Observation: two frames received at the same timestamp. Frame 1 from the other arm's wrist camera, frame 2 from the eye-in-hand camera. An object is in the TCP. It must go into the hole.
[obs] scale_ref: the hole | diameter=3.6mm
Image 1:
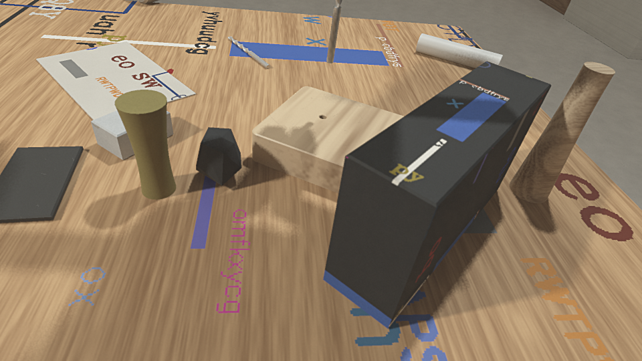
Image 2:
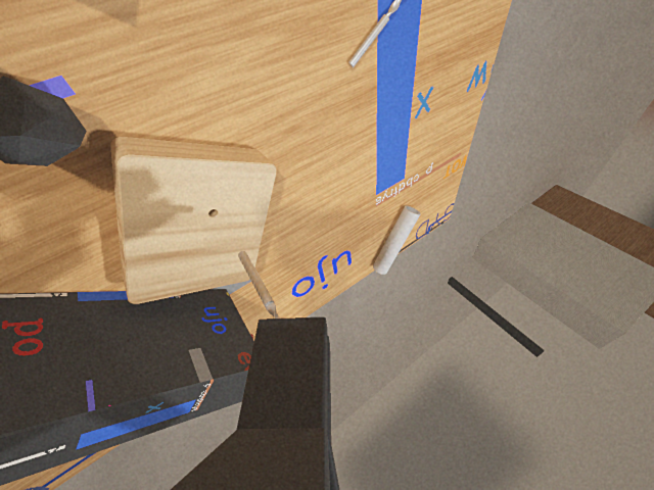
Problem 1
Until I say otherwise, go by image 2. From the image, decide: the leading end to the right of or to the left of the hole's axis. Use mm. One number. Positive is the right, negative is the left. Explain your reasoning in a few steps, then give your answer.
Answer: Leading end at [241, 253], hole at [213, 213]
Gap along the axis ≈ 27.3 mm
Pushed straight in, it lands at [215, 212]
Its miss has a component of 2.0 px to the right
Scale that way ≈ 2.58 px/mm
Offset = 2.0 / 2.58 = 0.8 mm
Final answer: 0.8

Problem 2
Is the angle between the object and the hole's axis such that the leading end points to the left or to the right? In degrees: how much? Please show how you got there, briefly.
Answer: Leading end at [241, 253]
20 mm back along its center line: [264, 295]
If it were straight, that would be at [267, 293]
The difference has a component of 3.5 px to the left
At about 3.35 px/mm, that's 3.5 / 3.35 = 1.0 mm
Its back end leans asin(1.0 / 20) = 3° that way, so its leading end points to the right
Final answer: right, 3 deg

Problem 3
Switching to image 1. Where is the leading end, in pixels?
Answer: [329, 62]

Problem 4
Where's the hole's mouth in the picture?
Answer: [323, 116]

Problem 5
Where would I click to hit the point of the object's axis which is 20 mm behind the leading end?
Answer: [336, 16]

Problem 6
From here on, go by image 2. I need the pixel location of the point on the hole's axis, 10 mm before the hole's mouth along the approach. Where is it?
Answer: [222, 227]

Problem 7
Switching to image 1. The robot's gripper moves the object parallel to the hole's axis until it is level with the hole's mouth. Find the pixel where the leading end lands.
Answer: [323, 115]

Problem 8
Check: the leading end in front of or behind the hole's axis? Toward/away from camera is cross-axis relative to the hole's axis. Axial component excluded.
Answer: behind
